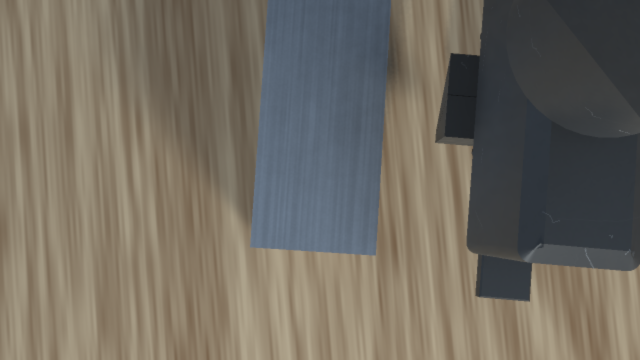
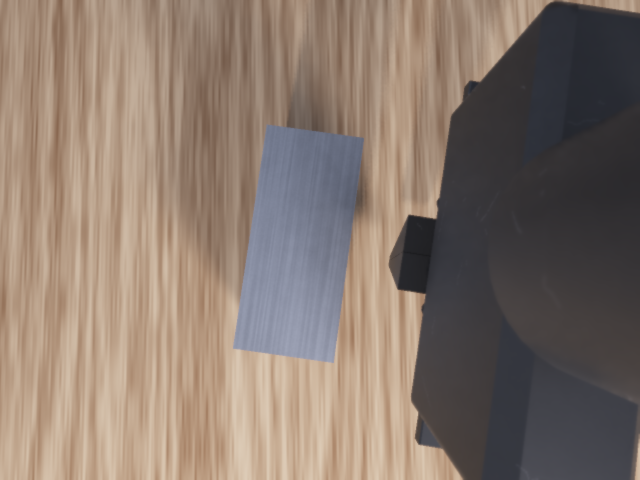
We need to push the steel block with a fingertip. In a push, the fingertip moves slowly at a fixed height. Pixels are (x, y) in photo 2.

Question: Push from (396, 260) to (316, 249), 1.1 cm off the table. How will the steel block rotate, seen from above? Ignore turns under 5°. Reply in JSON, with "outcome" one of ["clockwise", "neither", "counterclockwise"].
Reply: {"outcome": "neither"}
